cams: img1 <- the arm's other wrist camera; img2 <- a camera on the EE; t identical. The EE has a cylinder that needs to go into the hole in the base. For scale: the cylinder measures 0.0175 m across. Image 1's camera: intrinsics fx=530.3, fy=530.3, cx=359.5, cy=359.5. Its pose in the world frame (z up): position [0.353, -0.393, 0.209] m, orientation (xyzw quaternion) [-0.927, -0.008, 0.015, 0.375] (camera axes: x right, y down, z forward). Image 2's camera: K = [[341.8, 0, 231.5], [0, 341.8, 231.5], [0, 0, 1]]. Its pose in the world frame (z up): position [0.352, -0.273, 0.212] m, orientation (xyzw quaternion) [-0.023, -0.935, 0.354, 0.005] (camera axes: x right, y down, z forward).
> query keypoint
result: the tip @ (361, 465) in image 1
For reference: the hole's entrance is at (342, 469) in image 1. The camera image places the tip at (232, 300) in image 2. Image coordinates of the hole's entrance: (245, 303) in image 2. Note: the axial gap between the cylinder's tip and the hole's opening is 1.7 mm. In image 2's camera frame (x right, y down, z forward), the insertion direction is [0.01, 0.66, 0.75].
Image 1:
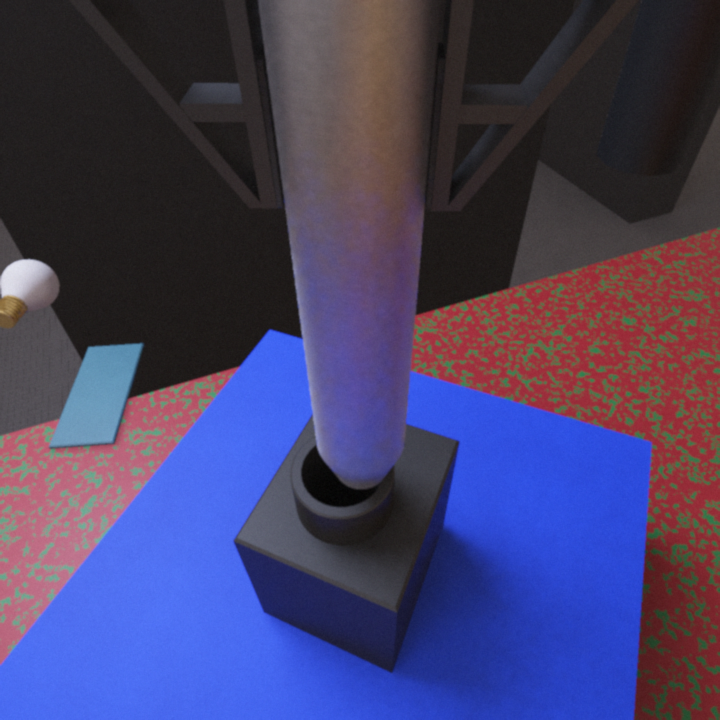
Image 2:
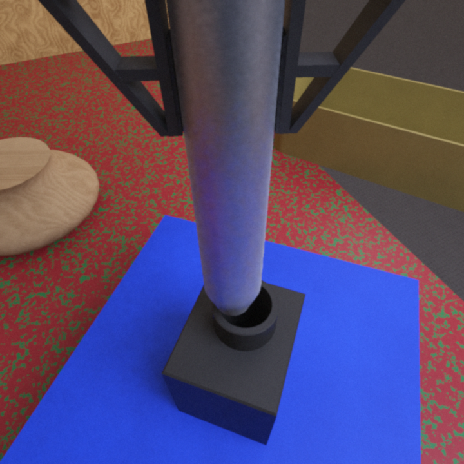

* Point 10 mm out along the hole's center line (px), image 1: (340, 442)
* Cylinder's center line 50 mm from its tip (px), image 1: (356, 279)
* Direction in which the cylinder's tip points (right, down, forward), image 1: [0.01, 0.68, 0.73]
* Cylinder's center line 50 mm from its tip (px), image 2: (230, 181)
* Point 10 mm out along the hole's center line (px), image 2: (246, 286)
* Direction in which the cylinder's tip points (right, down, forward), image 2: [0.01, 0.68, 0.73]
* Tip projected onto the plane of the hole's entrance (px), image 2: (232, 303)
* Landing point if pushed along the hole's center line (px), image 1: (361, 470)
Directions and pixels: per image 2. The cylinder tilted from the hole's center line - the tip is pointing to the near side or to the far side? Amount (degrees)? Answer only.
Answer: Near side, 1.3°
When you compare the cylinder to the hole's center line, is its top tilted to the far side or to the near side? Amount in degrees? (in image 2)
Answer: Far side, 1.3°
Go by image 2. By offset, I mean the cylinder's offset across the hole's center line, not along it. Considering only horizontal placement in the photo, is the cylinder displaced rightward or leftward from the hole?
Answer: It's displaced leftward.
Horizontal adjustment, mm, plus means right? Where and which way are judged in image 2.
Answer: 4.1 mm
